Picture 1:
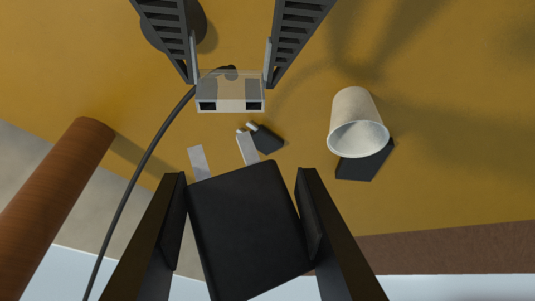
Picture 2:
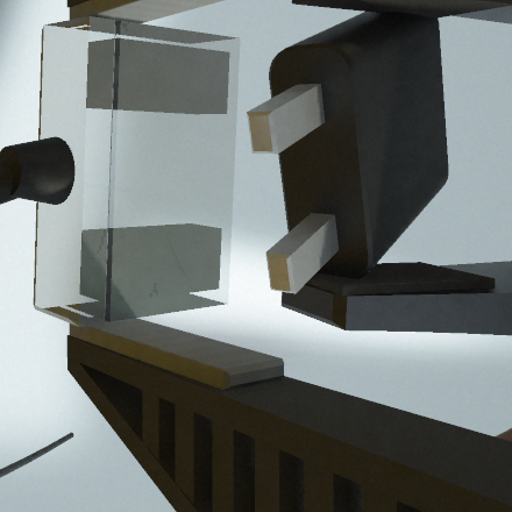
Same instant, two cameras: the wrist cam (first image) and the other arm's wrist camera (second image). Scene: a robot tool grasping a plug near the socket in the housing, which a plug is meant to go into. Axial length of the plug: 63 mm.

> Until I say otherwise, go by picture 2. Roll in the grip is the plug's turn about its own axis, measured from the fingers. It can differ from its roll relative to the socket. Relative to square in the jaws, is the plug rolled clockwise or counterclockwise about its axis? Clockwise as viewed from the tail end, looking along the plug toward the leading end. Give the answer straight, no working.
Clockwise

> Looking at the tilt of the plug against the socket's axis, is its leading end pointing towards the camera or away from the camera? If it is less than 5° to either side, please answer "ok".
Towards

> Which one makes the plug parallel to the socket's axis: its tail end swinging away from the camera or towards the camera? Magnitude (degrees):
11° towards

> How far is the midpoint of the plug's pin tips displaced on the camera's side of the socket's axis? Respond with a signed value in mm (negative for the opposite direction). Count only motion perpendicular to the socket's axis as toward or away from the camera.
-5

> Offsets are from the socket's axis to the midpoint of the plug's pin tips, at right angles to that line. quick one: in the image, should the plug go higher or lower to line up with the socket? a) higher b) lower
a
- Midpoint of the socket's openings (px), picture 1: (231, 106)
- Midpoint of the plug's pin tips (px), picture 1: (218, 140)
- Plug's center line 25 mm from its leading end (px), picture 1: (236, 191)
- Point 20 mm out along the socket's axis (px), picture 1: (230, 138)
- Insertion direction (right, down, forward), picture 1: [-0.09, -0.81, 0.58]
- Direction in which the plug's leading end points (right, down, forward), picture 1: [-0.36, -0.87, 0.33]
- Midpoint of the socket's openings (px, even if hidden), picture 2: (208, 170)
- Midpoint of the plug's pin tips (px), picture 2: (270, 205)
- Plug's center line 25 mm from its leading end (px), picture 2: (335, 155)
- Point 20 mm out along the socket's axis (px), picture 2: (306, 169)
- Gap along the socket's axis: 18 mm
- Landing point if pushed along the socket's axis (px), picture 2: (183, 209)
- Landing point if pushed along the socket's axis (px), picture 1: (220, 112)
